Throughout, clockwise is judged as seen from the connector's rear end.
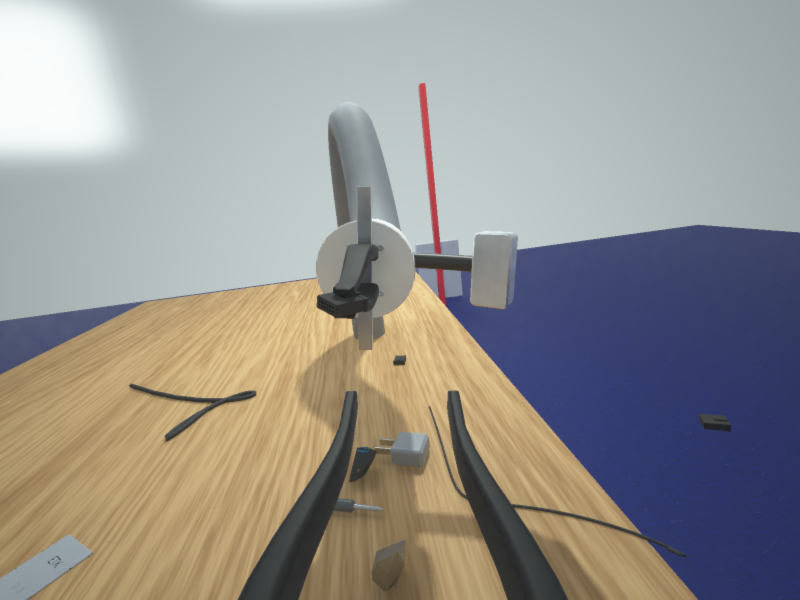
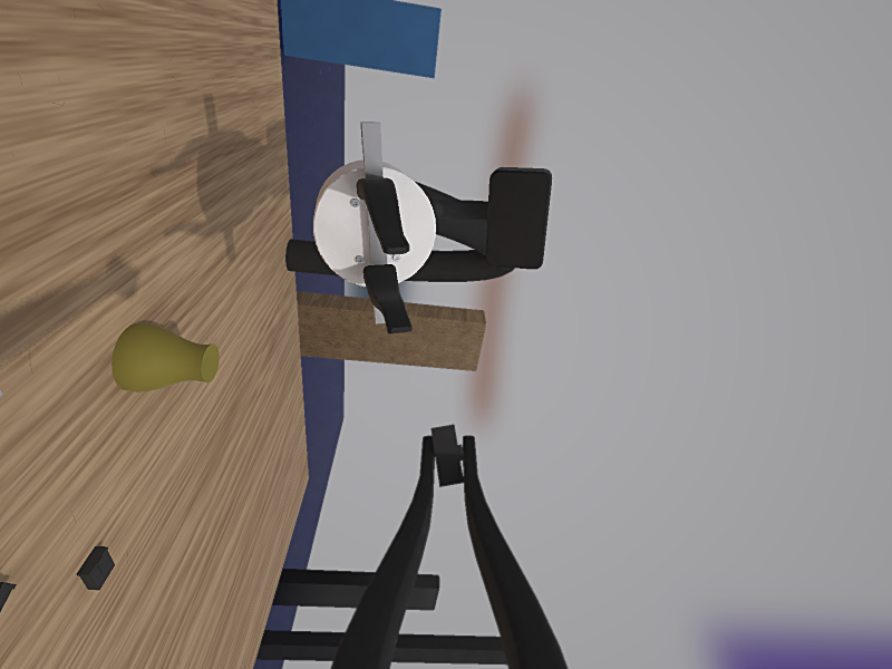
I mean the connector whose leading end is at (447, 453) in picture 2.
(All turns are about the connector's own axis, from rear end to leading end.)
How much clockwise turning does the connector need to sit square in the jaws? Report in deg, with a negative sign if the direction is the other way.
9.2
